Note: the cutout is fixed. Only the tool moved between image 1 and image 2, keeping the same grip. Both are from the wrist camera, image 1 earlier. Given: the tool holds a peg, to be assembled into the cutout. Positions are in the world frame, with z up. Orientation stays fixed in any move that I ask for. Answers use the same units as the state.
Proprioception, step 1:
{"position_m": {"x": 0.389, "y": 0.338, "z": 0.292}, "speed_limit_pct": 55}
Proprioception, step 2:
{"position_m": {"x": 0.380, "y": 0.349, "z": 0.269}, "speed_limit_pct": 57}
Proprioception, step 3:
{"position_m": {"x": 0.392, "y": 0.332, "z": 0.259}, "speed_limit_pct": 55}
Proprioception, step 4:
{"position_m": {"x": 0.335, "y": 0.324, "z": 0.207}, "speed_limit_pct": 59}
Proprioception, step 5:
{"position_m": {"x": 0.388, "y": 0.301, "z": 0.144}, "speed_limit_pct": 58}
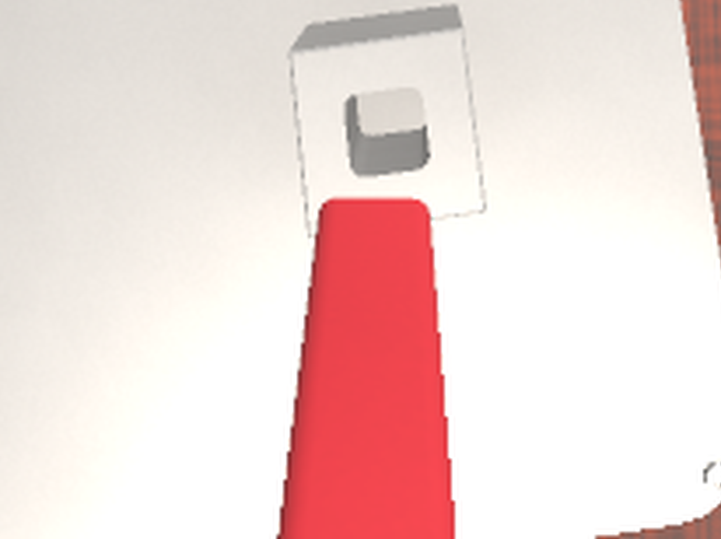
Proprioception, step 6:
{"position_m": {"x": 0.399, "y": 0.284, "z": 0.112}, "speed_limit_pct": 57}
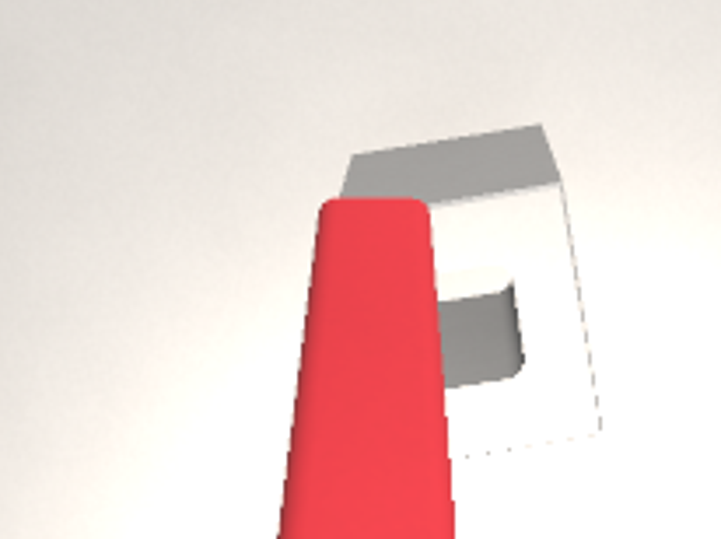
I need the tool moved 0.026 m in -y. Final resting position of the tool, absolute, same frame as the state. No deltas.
{"x": 0.399, "y": 0.258, "z": 0.112}
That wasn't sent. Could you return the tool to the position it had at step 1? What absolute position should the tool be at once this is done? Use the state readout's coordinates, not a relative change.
{"x": 0.389, "y": 0.338, "z": 0.292}
